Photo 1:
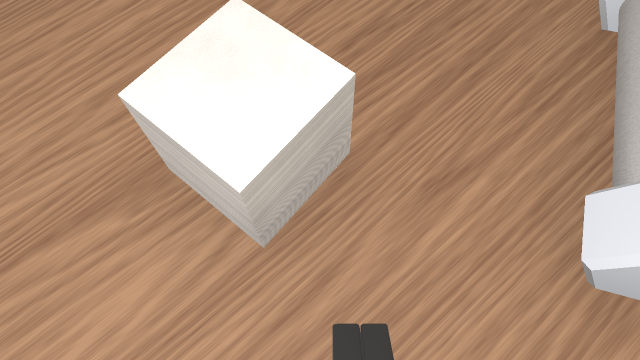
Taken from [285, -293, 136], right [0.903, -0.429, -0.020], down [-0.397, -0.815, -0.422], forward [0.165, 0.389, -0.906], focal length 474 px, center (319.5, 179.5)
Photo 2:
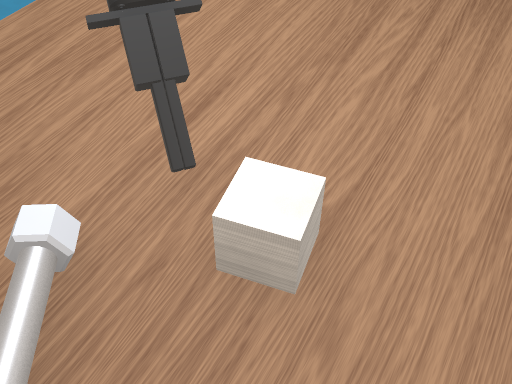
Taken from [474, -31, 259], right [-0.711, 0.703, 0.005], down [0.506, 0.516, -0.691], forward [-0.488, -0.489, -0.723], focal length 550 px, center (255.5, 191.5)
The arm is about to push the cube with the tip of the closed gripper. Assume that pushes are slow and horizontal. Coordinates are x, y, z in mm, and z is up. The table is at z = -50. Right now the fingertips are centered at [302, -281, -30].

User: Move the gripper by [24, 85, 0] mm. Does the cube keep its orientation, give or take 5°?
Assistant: No

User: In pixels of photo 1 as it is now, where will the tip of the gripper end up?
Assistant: [315, 118]

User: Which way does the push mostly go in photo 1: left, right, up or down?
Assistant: up

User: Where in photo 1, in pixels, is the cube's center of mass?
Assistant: [250, 127]

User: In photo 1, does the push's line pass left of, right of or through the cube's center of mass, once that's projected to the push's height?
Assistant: Right of it
